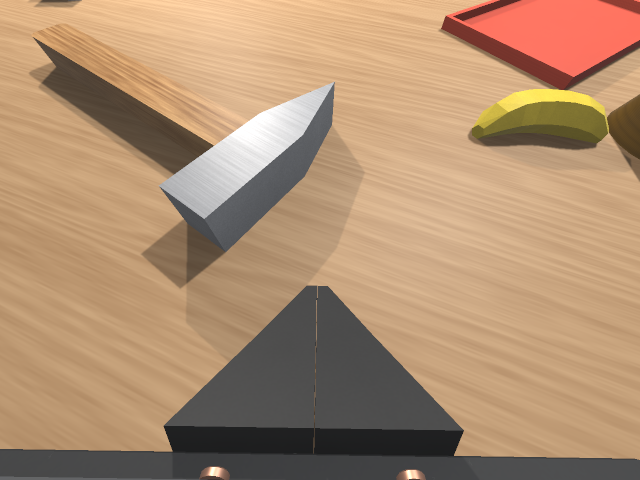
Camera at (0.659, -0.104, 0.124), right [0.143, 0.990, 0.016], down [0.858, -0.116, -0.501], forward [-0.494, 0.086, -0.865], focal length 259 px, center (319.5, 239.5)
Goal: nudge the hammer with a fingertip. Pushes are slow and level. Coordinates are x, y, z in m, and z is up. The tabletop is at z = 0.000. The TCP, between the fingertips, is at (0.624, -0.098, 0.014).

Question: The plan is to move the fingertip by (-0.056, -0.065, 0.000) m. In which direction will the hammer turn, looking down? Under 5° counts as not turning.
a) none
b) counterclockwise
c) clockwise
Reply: c

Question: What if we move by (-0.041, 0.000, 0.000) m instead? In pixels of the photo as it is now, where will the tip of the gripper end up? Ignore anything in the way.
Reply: (306, 218)

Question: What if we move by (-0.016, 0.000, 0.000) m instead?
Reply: (312, 261)
